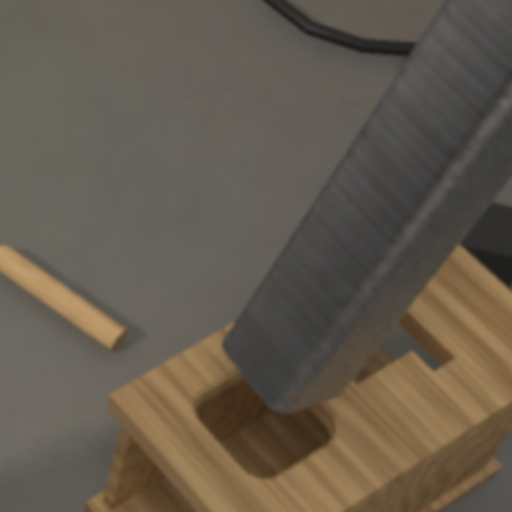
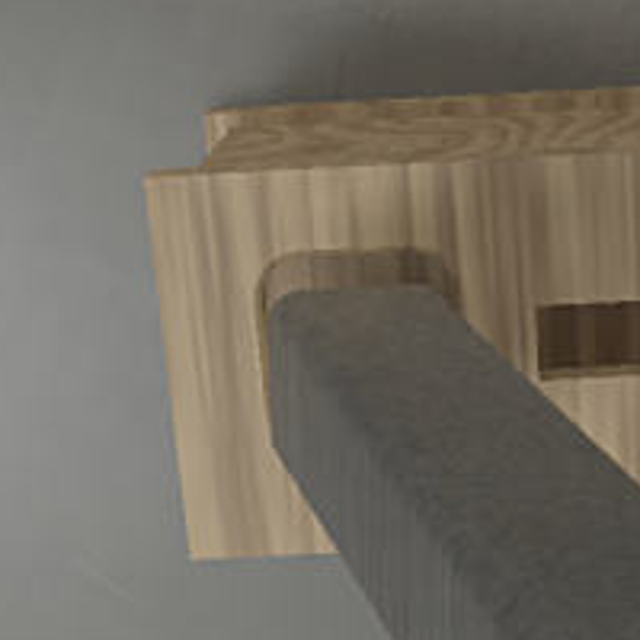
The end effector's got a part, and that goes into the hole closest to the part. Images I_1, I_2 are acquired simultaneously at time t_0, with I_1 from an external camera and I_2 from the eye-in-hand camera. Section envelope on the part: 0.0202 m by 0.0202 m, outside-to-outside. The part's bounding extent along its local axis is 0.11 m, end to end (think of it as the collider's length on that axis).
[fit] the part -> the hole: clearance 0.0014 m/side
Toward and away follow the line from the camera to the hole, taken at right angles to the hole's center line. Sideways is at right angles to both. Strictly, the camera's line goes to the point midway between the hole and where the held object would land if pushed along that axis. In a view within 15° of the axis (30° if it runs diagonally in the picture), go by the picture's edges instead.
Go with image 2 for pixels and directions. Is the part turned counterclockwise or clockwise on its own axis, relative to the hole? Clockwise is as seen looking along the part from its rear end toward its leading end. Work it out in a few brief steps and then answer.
Across its leading end, its midline runs from (277, 378) to (433, 368)
Matched to the hole, that would run from (278, 383) to (433, 362)
So it's rolled about 4° clockwise
Final answer: Clockwise
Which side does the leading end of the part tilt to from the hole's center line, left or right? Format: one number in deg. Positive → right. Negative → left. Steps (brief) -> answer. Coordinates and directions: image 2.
Leading end at (356, 373)
50 mm back along its center line: (477, 521)
If it were straight, that would be at (310, 520)
The difference has a component of 159.6 px right
At about 11.02 px/mm, that's 159.6 / 11.02 = 14.5 mm
Its rear end leans asin(14.5 / 50) = 17° that way, so its leading end points left
Final answer: -17
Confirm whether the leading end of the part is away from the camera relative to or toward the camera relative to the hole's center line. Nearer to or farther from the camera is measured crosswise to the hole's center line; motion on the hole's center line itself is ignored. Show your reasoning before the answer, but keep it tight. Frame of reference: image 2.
Image 2: leading end at (356, 373), hole at (363, 352)
Image 1: leading end at (279, 370), hole at (266, 415)
Let g be the gap along the axis, d the offset away from image 2's camera, and s the offset to the right in image 2
s ≈ -0.1 mm
In image 2 it looks 2.5 mm out along the axis: 0.27 g + 0.96 d = 2.5
In image 1 it looks 9.1 mm out along the axis: 0.57 g - 0.65 d + 0.5 s = 9.1
Solving: g = 14.4 mm, d = -1.4 mm
Final answer: Toward
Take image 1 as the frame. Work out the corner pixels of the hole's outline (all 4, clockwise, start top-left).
(186, 402), (272, 351), (347, 429), (260, 484)
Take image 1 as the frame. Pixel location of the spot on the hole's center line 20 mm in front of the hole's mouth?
(289, 360)
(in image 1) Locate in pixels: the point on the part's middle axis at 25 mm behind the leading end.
(343, 281)
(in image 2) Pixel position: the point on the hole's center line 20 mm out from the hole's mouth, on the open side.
(349, 399)
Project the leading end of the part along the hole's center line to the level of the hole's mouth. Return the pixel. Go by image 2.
(366, 340)
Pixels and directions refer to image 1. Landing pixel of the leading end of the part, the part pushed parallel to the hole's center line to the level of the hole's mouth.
(263, 410)
